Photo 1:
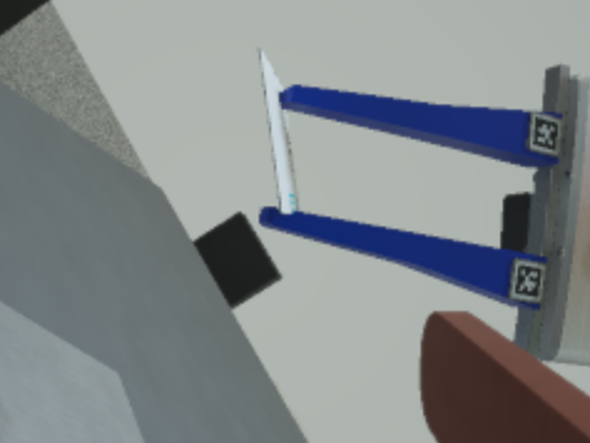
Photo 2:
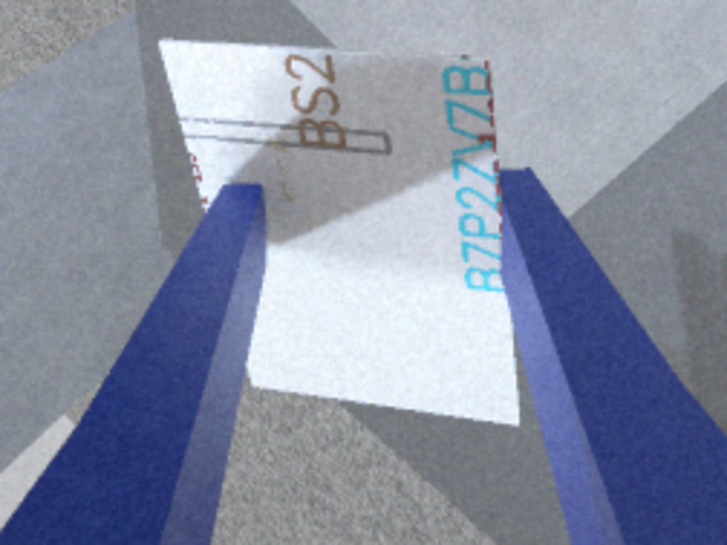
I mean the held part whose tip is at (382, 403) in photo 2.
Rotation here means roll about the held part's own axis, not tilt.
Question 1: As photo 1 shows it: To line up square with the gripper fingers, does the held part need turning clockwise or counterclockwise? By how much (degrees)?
Clockwise, 16°
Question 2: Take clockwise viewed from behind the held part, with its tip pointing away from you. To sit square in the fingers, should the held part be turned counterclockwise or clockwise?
Counterclockwise
